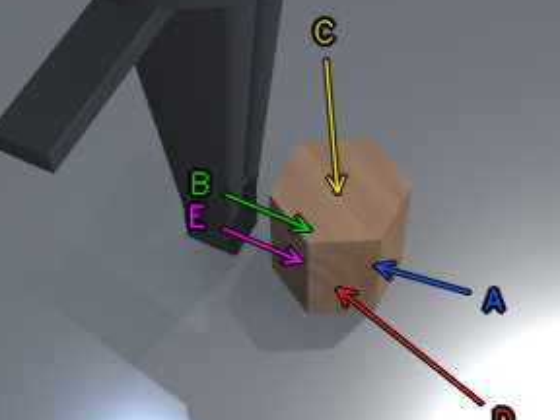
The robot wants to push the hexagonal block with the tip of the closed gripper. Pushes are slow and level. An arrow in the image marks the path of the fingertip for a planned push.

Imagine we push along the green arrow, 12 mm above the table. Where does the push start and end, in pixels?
From (225, 194) to (308, 229)

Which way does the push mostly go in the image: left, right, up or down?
right

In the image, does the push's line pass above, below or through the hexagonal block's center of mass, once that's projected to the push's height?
Through it

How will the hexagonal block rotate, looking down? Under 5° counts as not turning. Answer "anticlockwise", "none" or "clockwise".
none
